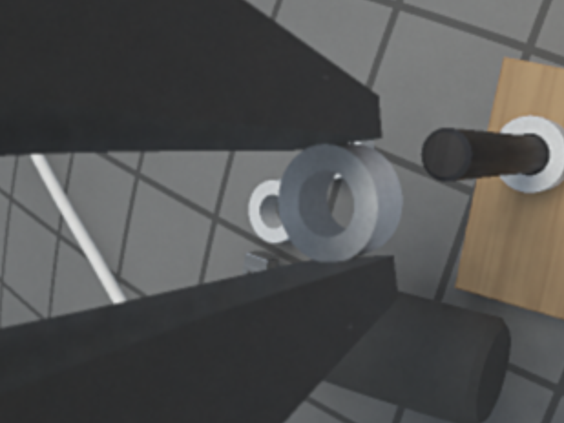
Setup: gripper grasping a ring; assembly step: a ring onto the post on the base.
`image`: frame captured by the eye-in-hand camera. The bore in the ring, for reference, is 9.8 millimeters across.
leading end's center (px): x=353, y=199
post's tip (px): x=444, y=154
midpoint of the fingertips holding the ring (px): x=346, y=200
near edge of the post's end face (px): x=464, y=152
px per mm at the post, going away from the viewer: 6.0
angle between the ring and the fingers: 2.0°
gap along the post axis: 6 mm
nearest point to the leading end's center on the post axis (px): x=429, y=154
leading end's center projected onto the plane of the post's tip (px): x=371, y=196
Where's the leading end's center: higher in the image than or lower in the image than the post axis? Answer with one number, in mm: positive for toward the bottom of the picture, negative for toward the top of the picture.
6
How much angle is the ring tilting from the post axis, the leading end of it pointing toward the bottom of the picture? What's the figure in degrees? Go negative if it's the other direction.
-1.1
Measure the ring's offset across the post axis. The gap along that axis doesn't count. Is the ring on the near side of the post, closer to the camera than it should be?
No
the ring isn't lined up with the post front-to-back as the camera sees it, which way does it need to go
forward, toward the camera
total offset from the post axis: 15 mm
